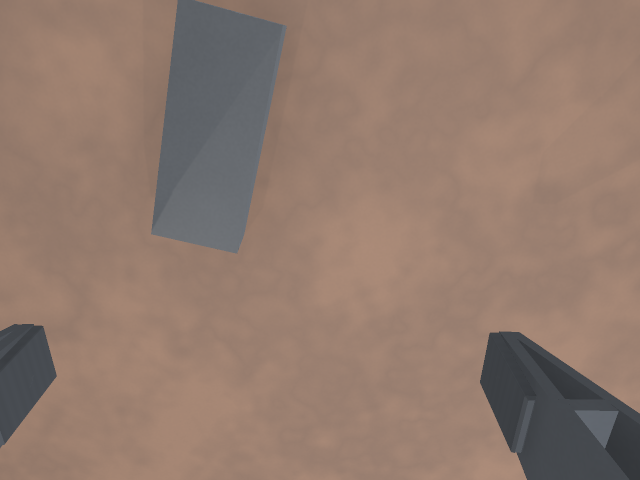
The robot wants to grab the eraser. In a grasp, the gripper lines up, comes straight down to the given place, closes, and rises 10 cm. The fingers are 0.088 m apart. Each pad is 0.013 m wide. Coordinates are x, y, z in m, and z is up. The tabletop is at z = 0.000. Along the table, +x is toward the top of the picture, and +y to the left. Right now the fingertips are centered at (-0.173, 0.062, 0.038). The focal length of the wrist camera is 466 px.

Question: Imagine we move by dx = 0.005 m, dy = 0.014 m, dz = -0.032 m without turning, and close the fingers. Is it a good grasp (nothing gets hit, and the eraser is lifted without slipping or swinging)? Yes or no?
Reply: No

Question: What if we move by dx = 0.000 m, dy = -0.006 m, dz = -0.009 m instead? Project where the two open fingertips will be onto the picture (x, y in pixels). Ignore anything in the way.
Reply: (101, 323) and (498, 329)
